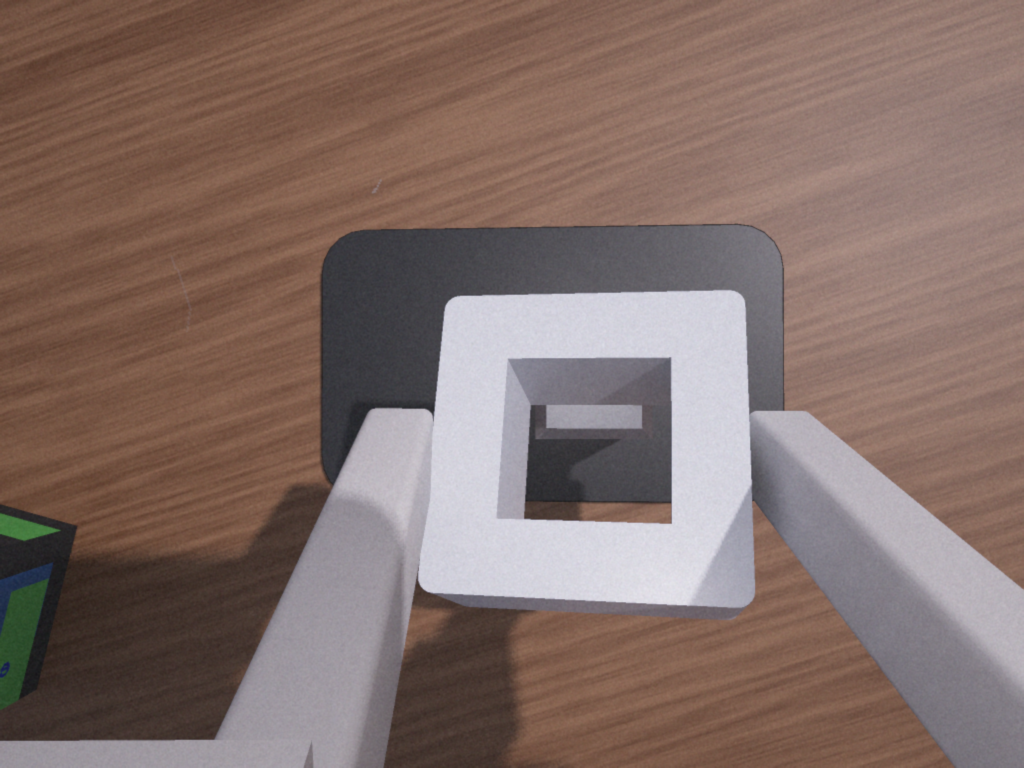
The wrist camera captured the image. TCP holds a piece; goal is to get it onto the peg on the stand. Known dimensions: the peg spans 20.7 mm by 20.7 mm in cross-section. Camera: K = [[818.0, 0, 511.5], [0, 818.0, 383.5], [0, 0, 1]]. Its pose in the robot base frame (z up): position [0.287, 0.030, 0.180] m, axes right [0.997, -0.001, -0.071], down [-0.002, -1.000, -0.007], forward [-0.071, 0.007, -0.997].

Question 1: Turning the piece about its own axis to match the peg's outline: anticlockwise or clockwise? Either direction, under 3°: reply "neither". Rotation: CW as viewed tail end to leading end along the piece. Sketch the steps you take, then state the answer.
Across its leading end, its midline runs from [466, 471] to [737, 476]
Matched to the peg, that would run from [466, 473] to [737, 473]
So it's rolled about 1° clockwise
Answer: neither

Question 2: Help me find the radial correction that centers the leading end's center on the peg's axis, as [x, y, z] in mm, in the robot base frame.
[0.0, 14.3, 0.0]

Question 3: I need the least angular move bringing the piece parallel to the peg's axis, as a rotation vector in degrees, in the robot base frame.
[20, 6, 0]

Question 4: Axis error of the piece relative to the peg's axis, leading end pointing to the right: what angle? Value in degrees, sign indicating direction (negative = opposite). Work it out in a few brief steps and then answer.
Leading end at [597, 473]
10 mm back along its center line: [592, 456]
If it were straight, that would be at [600, 481]
The difference has a component of 8.0 px to the left
At about 7.22 px/mm, that's 8.0 / 7.22 = 1.1 mm
Its tail end leans asin(1.1 / 10) = 6° that way, so its leading end points to the right
Answer: +6

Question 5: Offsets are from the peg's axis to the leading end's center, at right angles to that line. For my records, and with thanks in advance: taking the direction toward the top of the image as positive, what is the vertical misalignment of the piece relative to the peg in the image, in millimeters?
-14.3 mm

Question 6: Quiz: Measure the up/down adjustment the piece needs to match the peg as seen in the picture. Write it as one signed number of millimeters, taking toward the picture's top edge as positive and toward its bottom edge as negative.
+14.3 mm

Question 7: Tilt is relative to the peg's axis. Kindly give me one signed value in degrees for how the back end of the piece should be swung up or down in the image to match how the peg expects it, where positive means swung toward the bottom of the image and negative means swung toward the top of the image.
+20°
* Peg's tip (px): [594, 380]
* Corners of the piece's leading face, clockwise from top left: [476, 349], [733, 347], [741, 621], [455, 606]
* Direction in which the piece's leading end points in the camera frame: [0.18, 0.34, 0.92]
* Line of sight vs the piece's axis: 14°
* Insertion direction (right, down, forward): [0.07, 0.01, 1.00]
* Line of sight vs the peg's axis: 2°
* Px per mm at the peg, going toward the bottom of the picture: 5.7
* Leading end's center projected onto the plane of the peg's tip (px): [594, 462]
